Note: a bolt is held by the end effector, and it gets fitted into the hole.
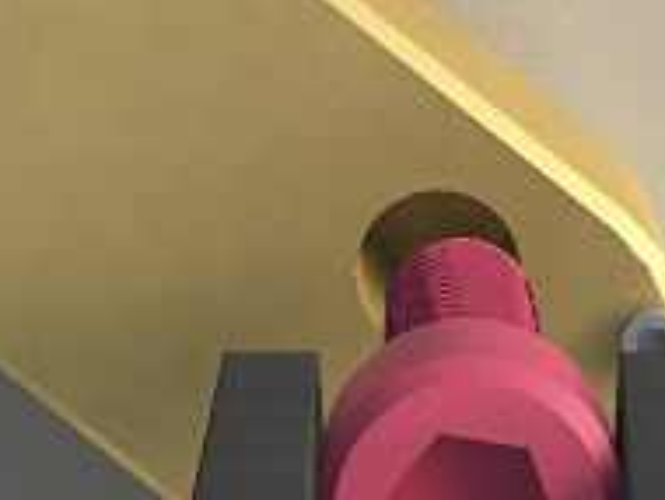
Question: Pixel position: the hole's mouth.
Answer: [438, 272]

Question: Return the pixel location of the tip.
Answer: [460, 310]

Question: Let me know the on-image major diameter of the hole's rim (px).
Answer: 165 px

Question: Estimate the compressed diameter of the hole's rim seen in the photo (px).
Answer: 163 px

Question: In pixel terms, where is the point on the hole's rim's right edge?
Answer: [521, 273]

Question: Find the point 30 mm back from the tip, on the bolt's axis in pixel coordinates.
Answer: [468, 478]

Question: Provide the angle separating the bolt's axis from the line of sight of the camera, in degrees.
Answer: 16°

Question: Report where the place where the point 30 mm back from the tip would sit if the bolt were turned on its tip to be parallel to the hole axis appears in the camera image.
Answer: [460, 486]

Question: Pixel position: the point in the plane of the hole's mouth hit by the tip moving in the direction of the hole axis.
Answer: [460, 272]

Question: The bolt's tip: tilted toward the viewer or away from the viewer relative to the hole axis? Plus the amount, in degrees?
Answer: Away, 1°
